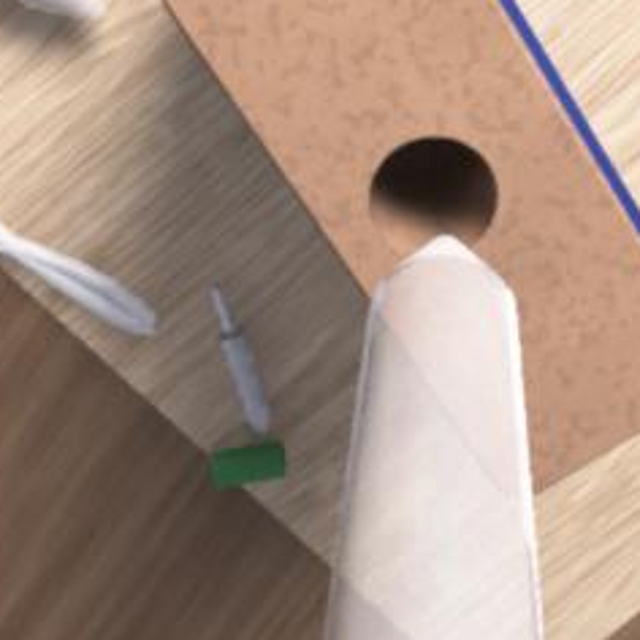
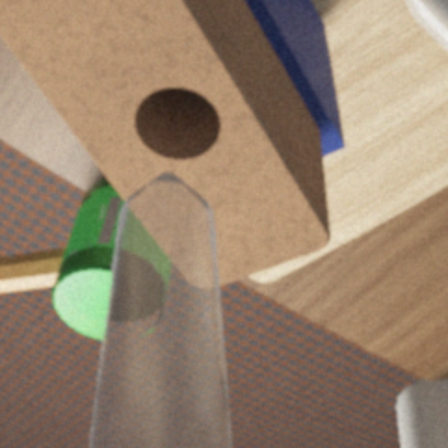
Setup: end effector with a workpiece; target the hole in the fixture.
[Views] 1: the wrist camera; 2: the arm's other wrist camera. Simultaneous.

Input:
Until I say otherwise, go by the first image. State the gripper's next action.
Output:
Tilt the workpiece's rear end 8° right and 7° to the near side, pivoting on its tip. Then guide it straight in.
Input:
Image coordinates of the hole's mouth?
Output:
(433, 198)
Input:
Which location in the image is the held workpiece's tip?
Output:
(444, 250)
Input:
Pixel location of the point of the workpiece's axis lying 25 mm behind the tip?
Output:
(441, 341)
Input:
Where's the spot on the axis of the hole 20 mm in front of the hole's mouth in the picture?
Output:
(443, 238)
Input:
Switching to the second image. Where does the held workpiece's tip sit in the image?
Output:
(167, 181)
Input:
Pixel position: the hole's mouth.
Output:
(177, 124)
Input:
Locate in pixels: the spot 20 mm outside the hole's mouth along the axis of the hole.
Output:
(168, 167)
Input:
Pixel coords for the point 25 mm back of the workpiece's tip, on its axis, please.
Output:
(166, 237)
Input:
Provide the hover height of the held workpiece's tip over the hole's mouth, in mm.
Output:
25.3
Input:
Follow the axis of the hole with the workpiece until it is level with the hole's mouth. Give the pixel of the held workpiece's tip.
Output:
(178, 125)
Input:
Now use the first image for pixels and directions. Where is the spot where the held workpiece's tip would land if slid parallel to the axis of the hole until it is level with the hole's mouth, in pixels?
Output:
(431, 197)
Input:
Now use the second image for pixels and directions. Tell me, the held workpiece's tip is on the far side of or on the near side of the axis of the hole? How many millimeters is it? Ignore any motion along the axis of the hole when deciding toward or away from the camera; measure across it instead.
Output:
0.1 mm to the far side
